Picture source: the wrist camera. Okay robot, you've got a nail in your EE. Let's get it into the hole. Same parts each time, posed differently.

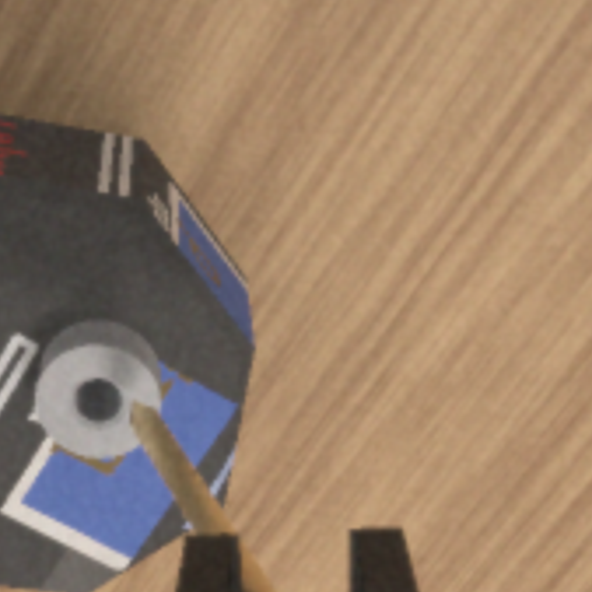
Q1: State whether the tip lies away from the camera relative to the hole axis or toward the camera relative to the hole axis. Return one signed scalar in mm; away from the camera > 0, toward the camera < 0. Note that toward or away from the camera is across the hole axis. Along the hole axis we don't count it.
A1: -3
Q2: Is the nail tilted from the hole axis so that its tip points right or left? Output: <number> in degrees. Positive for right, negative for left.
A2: -15
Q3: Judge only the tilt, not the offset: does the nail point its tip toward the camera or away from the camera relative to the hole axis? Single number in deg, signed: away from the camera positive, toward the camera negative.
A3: 3
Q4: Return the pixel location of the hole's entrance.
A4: [98, 403]
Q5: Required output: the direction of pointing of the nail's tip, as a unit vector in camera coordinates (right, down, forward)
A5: [-0.34, -0.49, 0.80]
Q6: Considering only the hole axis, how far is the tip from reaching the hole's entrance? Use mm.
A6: 5 mm

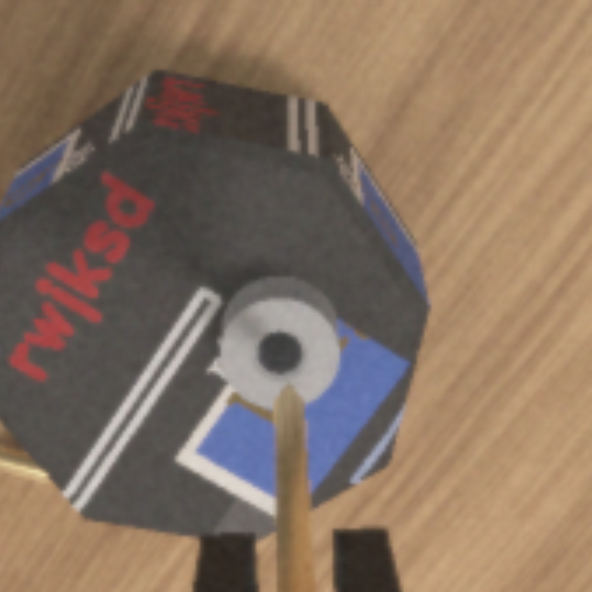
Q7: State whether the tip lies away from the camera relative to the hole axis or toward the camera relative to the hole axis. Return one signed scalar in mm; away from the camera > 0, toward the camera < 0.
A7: 0
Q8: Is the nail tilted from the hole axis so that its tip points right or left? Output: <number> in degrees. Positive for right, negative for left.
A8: -1
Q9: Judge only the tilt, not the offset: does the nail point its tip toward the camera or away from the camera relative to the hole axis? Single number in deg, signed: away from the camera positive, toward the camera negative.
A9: 0
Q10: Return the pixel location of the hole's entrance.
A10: [279, 355]
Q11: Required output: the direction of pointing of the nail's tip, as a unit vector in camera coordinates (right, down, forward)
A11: [-0.03, -0.53, 0.85]
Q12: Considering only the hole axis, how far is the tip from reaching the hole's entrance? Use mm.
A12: 11 mm

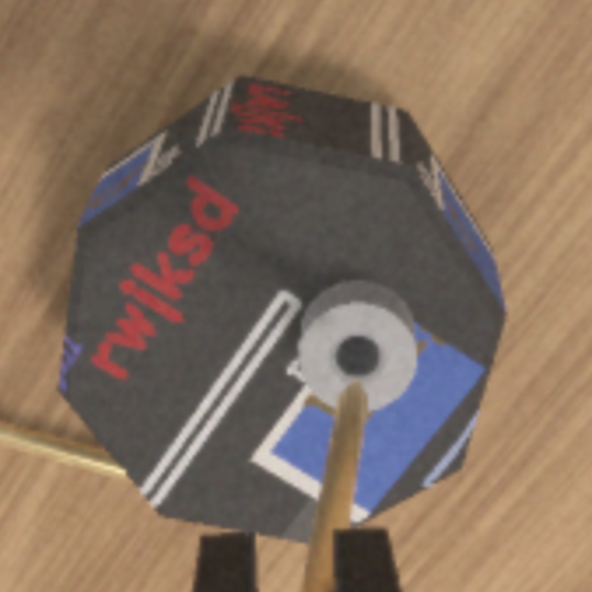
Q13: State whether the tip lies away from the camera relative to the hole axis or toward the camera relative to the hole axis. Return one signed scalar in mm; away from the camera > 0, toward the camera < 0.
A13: -3
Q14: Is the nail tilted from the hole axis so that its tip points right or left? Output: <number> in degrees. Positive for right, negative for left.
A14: 4
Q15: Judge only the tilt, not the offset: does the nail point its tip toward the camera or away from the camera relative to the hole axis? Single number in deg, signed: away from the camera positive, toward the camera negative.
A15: 0
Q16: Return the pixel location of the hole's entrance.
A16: [357, 359]
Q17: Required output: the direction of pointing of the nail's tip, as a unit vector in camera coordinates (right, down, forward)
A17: [0.10, -0.54, 0.83]
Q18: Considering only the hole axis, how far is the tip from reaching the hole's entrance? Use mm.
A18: 14 mm

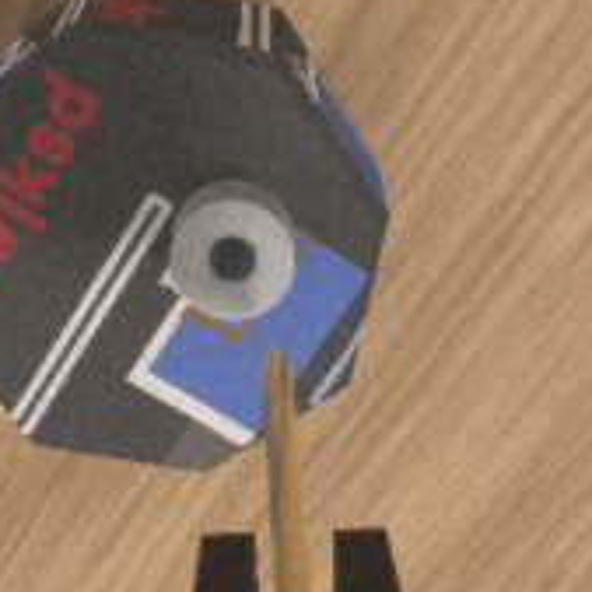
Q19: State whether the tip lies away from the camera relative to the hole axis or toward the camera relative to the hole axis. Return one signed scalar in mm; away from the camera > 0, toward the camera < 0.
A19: 8
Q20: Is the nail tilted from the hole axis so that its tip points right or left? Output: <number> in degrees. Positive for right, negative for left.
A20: -2
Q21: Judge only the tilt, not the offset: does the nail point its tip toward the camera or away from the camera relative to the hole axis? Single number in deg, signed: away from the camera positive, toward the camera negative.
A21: -7
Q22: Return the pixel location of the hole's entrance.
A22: [232, 261]
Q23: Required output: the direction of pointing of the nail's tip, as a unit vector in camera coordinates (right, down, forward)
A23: [-0.05, -0.63, 0.78]
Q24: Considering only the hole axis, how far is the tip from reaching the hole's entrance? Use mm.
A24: 10 mm
